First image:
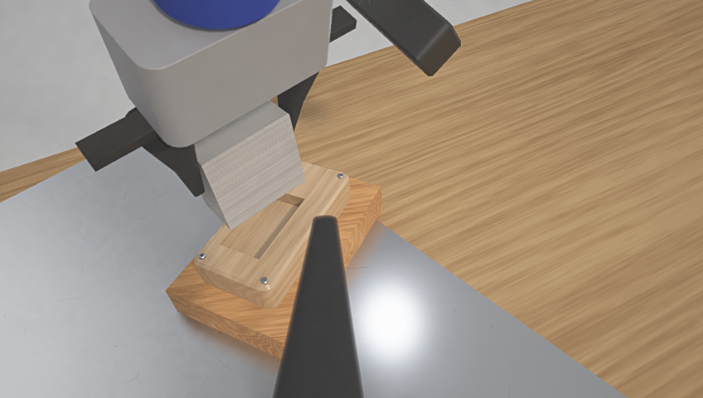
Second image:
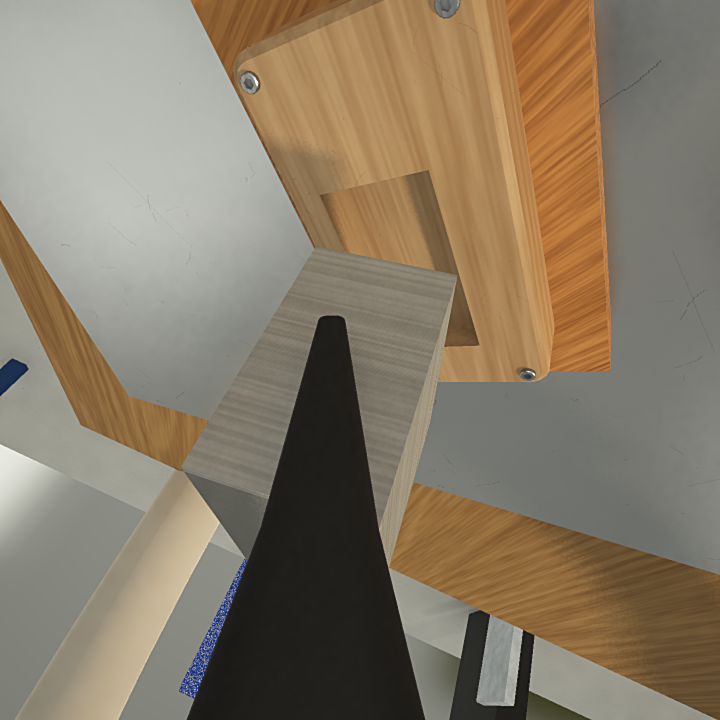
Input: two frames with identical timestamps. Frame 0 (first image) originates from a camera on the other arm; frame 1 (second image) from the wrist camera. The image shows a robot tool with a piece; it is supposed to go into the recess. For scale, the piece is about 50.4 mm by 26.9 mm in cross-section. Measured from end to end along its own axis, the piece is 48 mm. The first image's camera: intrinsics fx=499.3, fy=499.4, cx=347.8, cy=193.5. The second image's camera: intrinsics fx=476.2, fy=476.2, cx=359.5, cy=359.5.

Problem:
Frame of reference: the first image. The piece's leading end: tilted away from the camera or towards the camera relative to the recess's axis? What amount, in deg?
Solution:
Away, 2°
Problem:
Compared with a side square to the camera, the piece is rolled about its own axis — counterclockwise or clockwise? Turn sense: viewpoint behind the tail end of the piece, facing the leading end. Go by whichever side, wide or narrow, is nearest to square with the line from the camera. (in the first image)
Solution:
Counterclockwise
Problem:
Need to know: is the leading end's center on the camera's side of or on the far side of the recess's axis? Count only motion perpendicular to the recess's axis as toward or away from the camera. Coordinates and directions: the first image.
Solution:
Camera's side
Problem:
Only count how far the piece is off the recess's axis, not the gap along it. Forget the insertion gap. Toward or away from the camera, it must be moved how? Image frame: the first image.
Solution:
Away from the camera
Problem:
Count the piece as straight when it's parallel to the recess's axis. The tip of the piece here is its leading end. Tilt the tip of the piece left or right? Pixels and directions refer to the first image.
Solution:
Left
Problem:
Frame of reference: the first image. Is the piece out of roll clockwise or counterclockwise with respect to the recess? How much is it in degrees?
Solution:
Clockwise, 23°
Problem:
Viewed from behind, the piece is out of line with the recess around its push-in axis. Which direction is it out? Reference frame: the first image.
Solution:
Clockwise
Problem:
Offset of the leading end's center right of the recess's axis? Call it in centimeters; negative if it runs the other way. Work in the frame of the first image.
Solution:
0.1
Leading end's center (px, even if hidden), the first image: (256, 192)
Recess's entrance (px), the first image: (263, 220)
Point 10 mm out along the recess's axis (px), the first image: (260, 209)
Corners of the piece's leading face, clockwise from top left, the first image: (207, 204), (278, 159), (304, 180), (231, 230)
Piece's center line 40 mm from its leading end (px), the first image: (236, 138)
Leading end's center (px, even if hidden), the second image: (382, 346)
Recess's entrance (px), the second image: (405, 275)
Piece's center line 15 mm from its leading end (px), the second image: (361, 400)
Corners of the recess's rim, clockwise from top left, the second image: (319, 195), (428, 169), (479, 345), (389, 348)
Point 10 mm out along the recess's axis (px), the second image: (394, 300)
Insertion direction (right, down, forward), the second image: [0.34, -0.71, 0.62]
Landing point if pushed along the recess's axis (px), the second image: (412, 278)
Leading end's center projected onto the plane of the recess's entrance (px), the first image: (265, 222)
